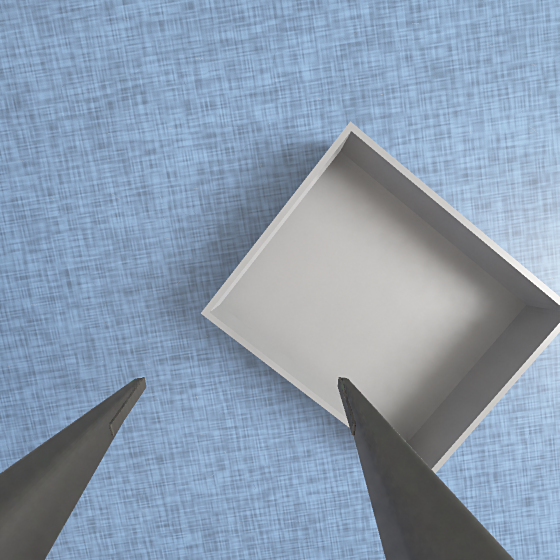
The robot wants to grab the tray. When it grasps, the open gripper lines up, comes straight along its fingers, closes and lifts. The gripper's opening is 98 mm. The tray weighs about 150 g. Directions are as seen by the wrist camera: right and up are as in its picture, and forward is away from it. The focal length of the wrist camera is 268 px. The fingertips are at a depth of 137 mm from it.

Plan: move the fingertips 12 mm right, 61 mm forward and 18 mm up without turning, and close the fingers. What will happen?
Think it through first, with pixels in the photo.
Open fingertips: [203, 325] and [335, 325]
Their height above the table: 7 mm
Way in: clear.
The fingers overlap it by 27 mm from their tips.
Width at the pads: 22 mm
Once gripped, the pads press on it head-on.
Weight: about 150 g
Center of mass: [376, 306]
The pads can hold that.
Answer: It's held firmly, and lifts cleanly.
